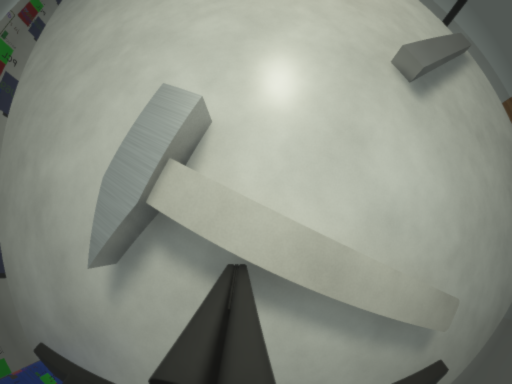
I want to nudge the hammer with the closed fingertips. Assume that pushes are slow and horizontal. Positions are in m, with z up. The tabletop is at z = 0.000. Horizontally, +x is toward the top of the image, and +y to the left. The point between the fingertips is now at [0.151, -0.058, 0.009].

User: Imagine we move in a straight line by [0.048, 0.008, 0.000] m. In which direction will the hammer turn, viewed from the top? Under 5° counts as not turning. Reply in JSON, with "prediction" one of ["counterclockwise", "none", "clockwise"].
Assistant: {"prediction": "counterclockwise"}

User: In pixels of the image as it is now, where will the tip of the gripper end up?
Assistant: [223, 188]

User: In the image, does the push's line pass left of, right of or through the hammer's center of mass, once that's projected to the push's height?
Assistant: Right of it

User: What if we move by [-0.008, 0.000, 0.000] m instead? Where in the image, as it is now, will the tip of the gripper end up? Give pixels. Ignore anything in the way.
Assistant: [237, 291]

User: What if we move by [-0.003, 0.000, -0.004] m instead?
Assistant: [238, 280]

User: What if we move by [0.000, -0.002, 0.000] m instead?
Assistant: [240, 276]
